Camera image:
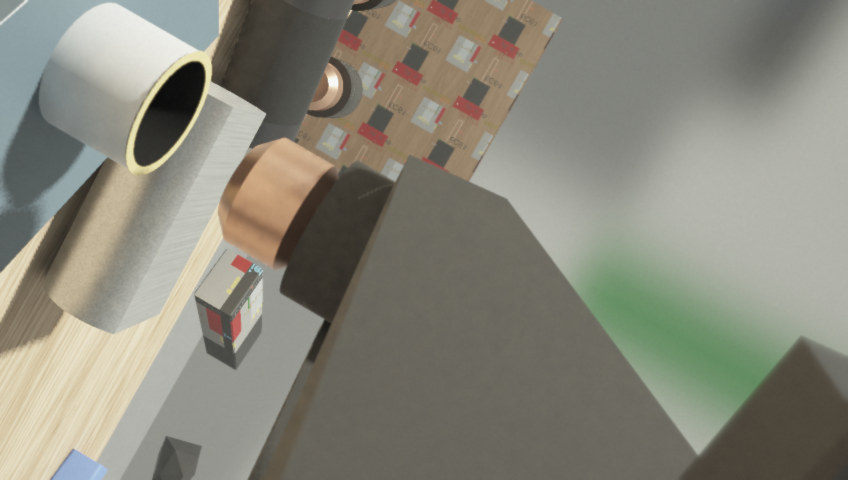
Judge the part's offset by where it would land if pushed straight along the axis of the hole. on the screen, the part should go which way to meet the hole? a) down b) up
b
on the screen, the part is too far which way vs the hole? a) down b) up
a
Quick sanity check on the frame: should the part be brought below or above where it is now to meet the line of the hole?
Above
